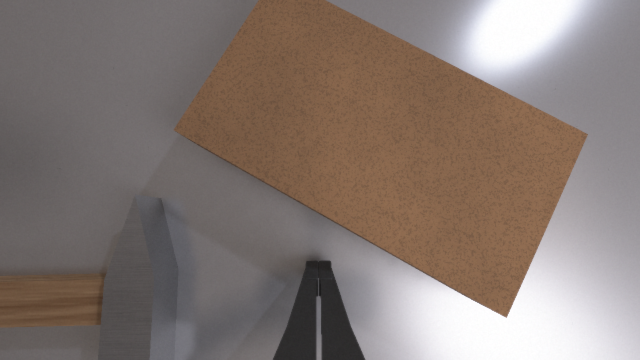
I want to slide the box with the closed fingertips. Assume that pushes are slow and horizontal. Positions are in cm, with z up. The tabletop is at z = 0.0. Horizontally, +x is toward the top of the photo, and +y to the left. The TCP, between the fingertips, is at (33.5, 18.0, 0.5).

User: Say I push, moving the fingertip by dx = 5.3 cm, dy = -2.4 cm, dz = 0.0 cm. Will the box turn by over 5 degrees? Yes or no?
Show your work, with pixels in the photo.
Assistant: The push goes from (318, 269) to (354, 187).
In the photo, it goes mostly up.
The center of mass is at (374, 141). Projected to the push's height, it's at (370, 147).
The push's line passes through the center of mass.
Pushing up, through the center of mass, slides it with almost no turn.
Answer: No
